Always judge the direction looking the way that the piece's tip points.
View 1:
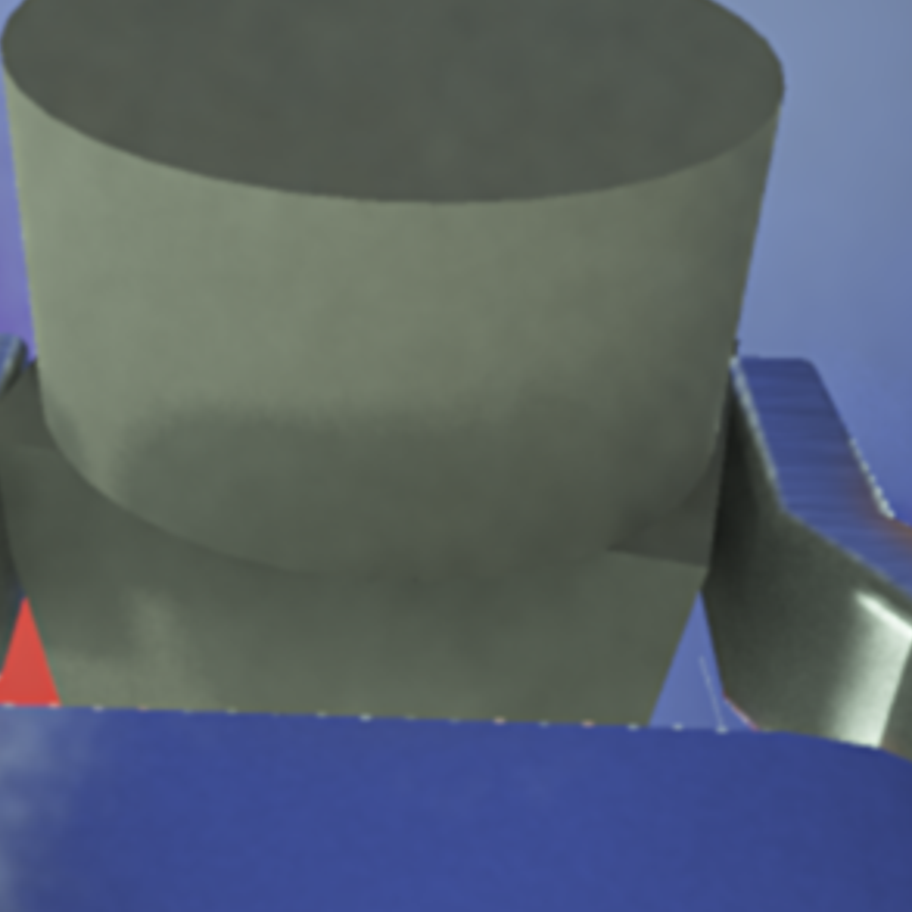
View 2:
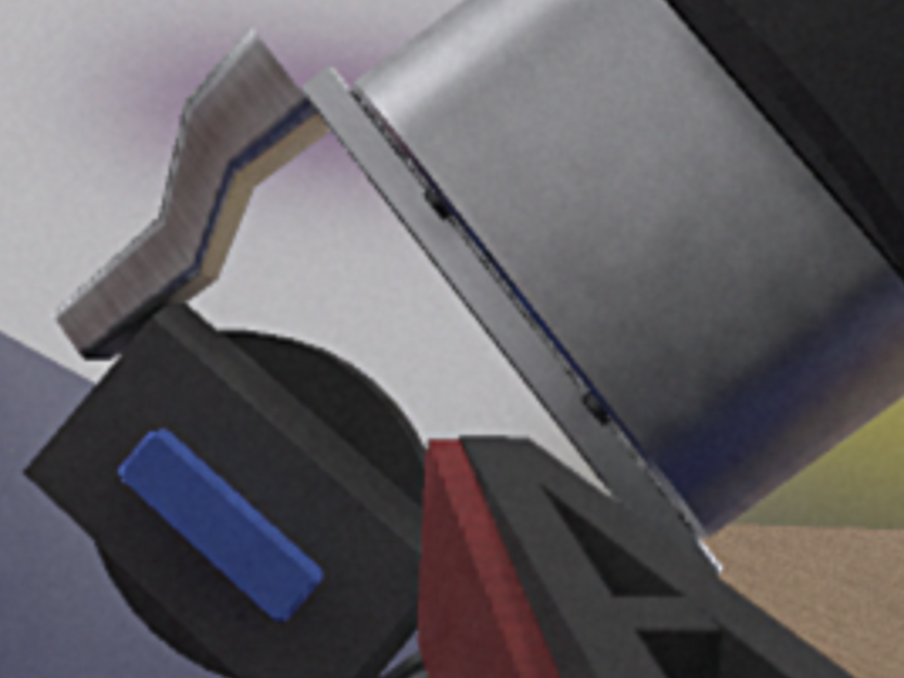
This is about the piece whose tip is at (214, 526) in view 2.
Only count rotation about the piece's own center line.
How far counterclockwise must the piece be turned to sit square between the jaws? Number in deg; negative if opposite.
13.2

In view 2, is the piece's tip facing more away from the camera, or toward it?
toward
